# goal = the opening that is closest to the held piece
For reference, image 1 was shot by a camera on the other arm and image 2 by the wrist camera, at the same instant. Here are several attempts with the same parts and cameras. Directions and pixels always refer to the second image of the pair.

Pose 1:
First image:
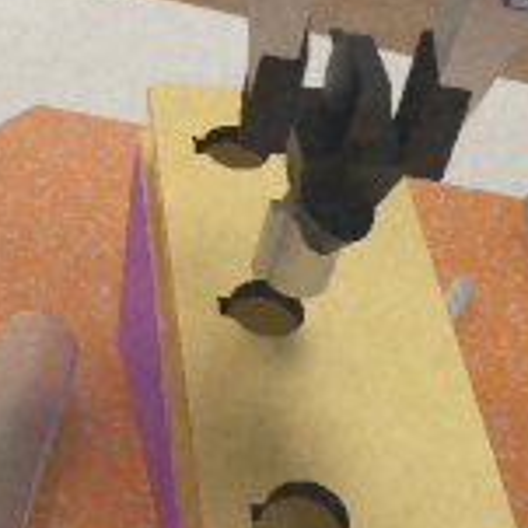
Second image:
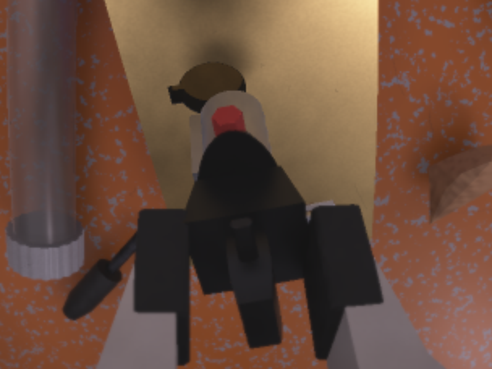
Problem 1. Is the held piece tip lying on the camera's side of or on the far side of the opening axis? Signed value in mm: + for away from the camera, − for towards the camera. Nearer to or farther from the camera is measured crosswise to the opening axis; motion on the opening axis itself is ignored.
-0.5
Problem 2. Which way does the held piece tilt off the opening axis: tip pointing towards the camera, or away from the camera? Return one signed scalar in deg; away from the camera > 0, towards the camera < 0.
2
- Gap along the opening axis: 9.1 mm

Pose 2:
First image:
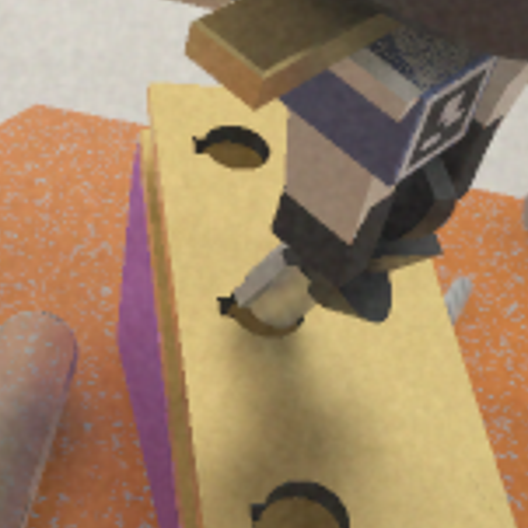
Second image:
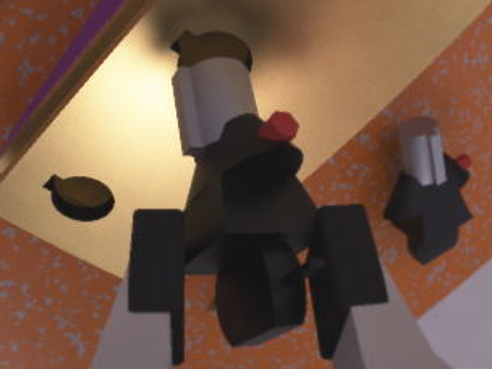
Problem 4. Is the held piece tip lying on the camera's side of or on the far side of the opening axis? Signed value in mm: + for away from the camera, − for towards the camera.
0.4
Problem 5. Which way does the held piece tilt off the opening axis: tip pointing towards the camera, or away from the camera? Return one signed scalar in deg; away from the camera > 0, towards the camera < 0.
-23
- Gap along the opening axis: 3.7 mm

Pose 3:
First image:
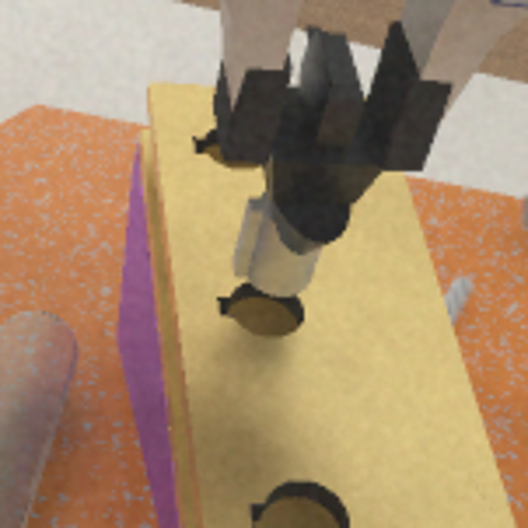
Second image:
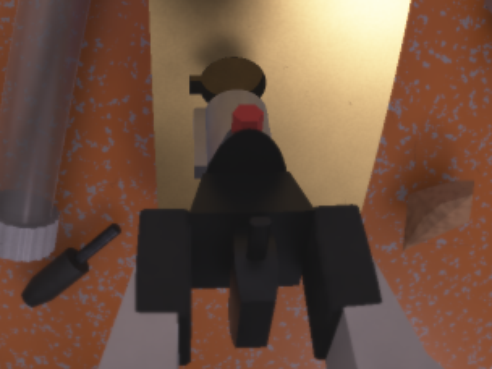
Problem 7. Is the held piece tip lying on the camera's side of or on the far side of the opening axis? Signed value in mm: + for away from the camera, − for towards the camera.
0.0
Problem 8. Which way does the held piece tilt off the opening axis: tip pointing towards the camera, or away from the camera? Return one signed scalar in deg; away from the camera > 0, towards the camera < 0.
0
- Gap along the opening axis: 9.9 mm

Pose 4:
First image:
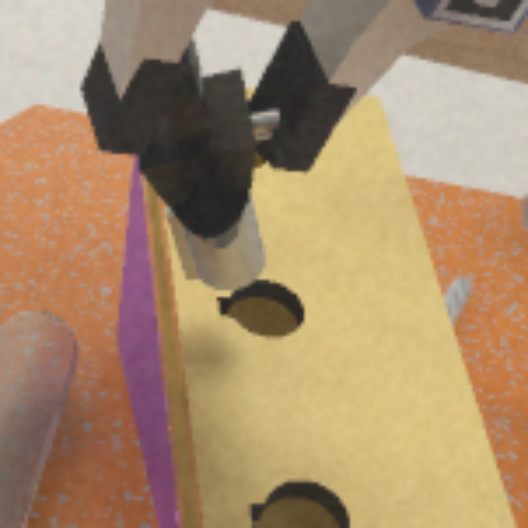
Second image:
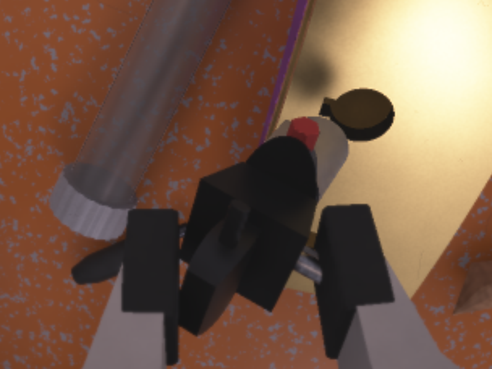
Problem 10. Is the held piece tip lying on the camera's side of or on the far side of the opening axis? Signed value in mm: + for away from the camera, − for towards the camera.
-2.2
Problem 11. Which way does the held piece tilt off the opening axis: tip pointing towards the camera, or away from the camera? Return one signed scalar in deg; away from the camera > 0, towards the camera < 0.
8
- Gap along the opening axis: 12.1 mm

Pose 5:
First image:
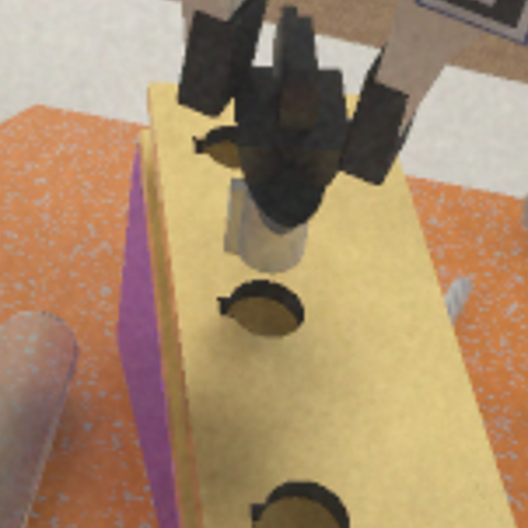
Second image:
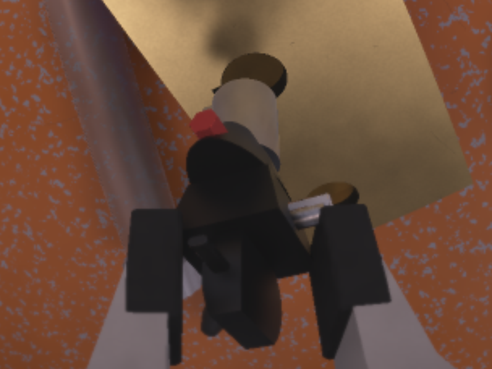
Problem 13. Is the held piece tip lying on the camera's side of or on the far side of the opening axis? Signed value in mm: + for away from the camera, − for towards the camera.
-3.8
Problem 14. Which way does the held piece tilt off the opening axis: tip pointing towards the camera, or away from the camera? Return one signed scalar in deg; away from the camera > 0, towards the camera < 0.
-5
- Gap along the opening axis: 11.6 mm
